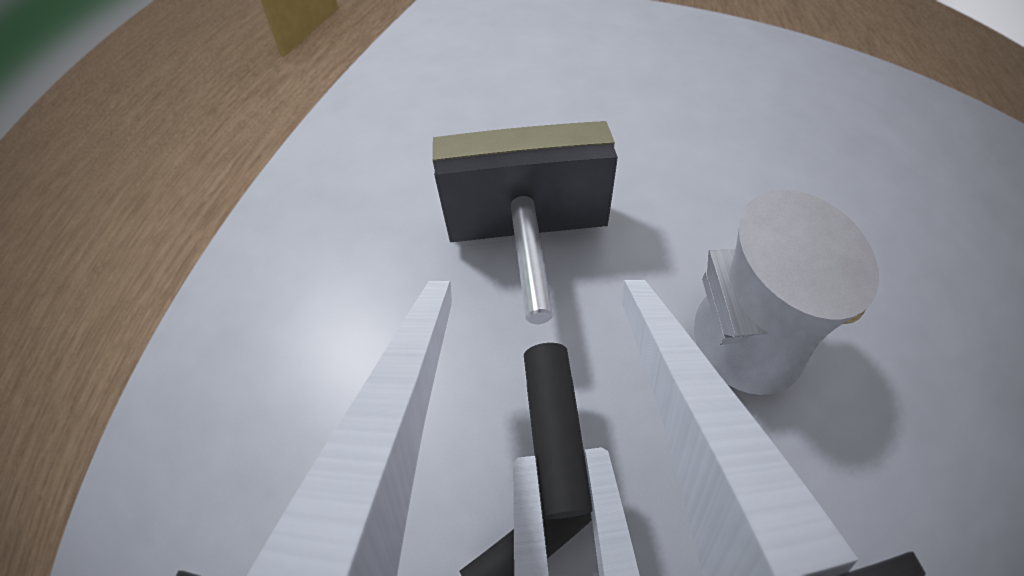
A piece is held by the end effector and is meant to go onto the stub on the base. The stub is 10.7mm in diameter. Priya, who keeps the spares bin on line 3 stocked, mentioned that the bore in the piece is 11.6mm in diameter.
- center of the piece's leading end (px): [545, 352]
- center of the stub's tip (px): [539, 318]
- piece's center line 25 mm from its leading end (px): [554, 416]
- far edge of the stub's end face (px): [540, 324]
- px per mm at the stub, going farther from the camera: 1.3
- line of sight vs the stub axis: 59.8°
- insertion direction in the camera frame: [-0.10, -0.82, 0.57]
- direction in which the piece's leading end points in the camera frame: [-0.09, -0.82, 0.57]
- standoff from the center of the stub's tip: 14.8 mm
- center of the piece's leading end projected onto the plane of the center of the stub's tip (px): [540, 318]
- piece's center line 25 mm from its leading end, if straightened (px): [554, 416]
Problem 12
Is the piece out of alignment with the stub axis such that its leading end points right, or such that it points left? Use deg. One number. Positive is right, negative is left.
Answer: 0.3
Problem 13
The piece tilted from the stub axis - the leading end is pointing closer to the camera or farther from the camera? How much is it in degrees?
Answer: 0.2° farther
